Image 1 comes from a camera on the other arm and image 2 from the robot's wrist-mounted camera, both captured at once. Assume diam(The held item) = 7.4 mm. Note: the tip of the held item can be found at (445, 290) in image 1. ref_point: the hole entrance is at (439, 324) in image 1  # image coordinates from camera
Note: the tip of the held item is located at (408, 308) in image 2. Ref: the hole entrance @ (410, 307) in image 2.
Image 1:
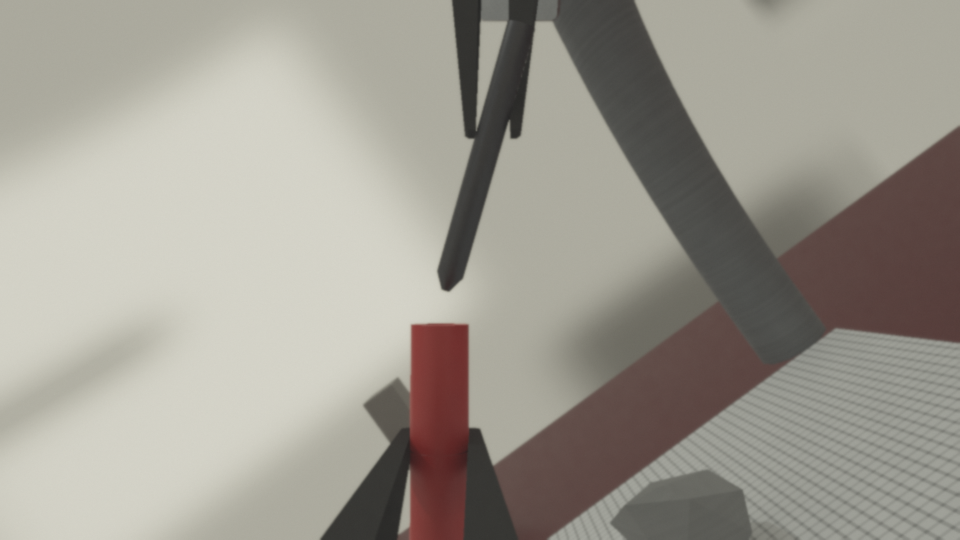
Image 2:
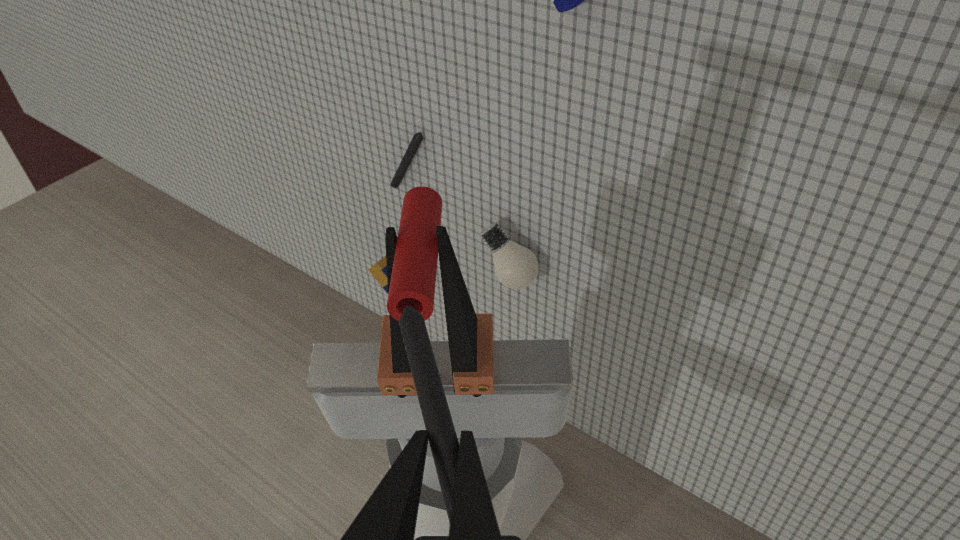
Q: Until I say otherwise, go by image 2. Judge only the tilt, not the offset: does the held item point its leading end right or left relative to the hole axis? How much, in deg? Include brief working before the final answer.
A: Leading end at (408, 308)
50 mm back along its center line: (449, 461)
If it were straight, that would be at (389, 453)
The difference has a component of 60.5 px right
At about 4.0 px/mm, that's 60.5 / 4.0 = 15.1 mm
Its rear end leans asin(15.1 / 50) = 18° that way, so its leading end points left
=> left, 18°
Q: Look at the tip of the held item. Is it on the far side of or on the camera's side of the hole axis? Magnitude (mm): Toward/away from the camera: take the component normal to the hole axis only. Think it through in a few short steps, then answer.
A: Image 2: leading end at (408, 308), hole at (410, 307)
Image 1: leading end at (445, 290), hole at (439, 324)
Let g be the gap along the axis, d the offset away from image 2's camera, and s the offset to the right in image 2
s ≈ -0.5 mm
In image 2 it looks 0.3 mm out along the axis: 0.71 g + 0.7 d = 0.3
In image 1 it looks 8.9 mm out along the axis: 1.0 g - 0.04 d - 0.01 s = 8.9
Solving: g = 8.6 mm, d = -8.3 mm
=> camera's side, 8.3 mm
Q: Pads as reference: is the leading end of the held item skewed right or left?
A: left
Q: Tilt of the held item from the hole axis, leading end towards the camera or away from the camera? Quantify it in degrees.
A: towards, 6°
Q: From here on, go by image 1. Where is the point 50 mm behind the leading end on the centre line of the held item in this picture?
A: (498, 105)
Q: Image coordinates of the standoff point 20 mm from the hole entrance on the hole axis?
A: (439, 245)
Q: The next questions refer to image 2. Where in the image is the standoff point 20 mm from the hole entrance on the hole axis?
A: (404, 355)
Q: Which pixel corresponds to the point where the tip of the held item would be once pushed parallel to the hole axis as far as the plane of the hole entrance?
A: (410, 288)
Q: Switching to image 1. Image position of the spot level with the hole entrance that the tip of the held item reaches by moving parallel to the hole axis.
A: (445, 322)
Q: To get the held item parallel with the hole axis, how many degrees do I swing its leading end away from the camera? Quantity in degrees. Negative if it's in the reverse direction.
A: -10
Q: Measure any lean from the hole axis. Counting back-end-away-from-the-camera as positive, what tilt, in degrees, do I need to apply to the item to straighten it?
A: 10 degrees
